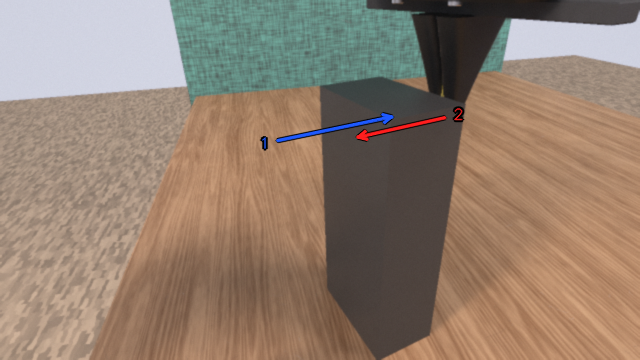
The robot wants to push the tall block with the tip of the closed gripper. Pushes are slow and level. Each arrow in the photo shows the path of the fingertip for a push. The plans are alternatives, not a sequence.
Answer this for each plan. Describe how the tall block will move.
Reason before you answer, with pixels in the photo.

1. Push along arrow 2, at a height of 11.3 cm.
Center of mass: [378, 220]
Path: [444, 117] to [358, 137]
The push is 11.3 cm up, and the edge of the base is 1.7 cm past the center of mass.
Tipping takes table friction over about 0.2, and most tables have more.
Answer: It starts to tip over.

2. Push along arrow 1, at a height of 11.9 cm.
Center of mass: [378, 220]
Path: [277, 140] to [391, 116]
The push is 11.9 cm up, and the edge of the base is 1.7 cm past the center of mass.
Tipping takes table friction over about 0.1, and most tables have more.
Answer: It starts to tip over.
